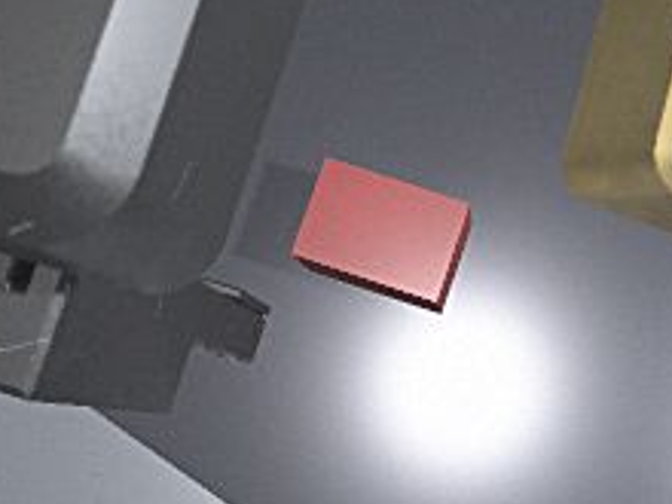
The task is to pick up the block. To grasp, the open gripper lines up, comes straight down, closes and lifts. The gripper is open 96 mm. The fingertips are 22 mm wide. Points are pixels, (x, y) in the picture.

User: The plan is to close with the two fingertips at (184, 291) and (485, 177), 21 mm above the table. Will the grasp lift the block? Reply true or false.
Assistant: true
